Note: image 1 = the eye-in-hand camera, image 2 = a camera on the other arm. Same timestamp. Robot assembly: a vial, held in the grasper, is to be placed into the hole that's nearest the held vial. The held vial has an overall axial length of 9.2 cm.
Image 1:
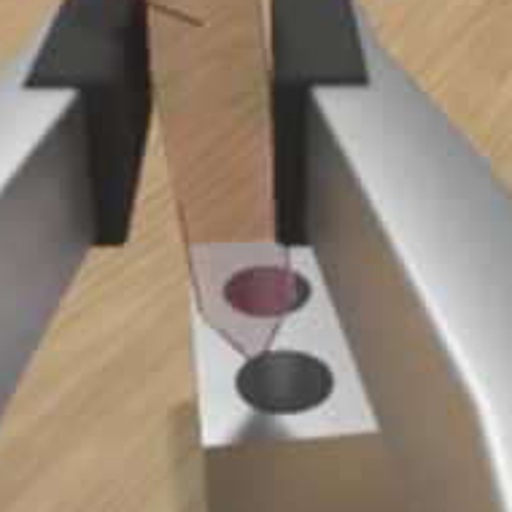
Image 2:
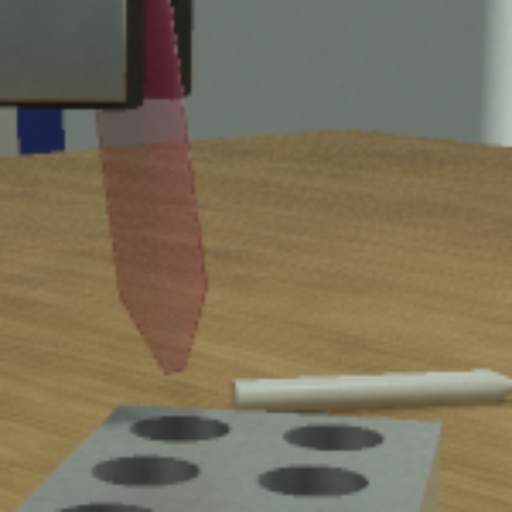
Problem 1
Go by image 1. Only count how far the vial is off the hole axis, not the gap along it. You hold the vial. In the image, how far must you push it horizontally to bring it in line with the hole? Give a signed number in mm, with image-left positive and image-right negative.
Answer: -5 mm
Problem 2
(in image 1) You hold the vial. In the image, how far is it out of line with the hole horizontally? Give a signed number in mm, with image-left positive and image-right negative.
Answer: +5 mm
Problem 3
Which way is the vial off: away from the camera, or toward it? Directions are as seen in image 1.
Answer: toward
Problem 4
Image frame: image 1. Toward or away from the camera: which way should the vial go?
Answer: Away from the camera
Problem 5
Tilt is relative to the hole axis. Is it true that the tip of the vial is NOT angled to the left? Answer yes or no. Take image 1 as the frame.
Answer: yes
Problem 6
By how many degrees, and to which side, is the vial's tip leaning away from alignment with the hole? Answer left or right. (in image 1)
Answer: 5 degrees, right
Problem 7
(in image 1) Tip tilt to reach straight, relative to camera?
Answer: 10° toward the camera.
